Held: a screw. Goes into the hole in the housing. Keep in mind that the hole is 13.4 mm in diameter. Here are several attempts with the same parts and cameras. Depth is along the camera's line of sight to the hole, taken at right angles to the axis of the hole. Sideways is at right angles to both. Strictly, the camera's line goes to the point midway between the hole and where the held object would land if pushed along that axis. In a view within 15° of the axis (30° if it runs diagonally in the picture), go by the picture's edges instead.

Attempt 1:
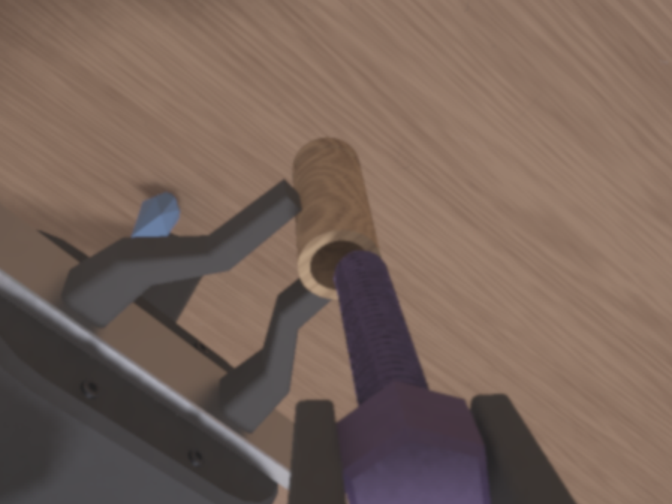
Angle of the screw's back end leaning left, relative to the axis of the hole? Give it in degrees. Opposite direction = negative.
-2
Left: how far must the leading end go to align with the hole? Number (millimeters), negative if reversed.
+4
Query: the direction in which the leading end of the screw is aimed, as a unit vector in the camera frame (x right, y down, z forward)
[-0.03, -0.47, 0.88]

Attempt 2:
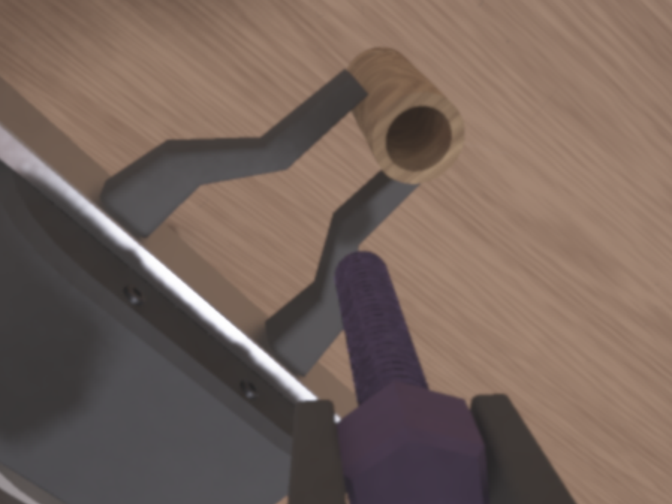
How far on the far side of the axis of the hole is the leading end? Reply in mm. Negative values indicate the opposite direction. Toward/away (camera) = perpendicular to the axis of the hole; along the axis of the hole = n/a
+21
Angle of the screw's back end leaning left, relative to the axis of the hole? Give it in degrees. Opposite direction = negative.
+1
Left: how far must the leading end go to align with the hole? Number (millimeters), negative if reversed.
-22
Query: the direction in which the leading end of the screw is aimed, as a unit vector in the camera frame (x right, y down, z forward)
[-0.03, -0.47, 0.88]

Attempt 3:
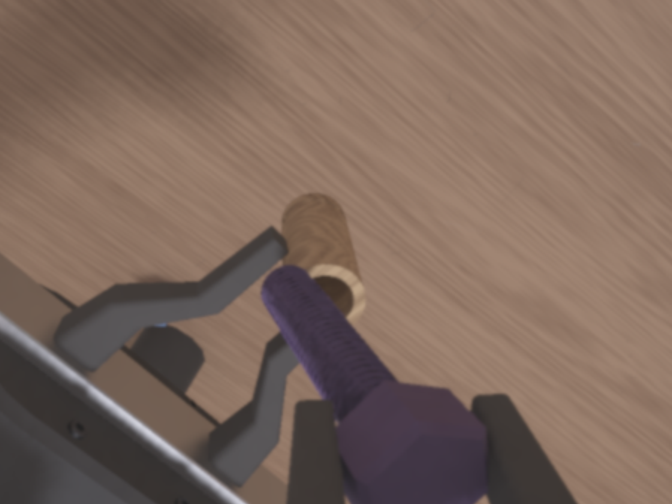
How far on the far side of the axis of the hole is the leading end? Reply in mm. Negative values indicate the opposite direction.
-7
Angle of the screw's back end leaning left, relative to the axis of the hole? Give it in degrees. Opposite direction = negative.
-16
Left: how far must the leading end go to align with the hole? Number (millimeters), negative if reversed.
-8
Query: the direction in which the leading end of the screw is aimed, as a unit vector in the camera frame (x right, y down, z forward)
[-0.30, -0.41, 0.86]
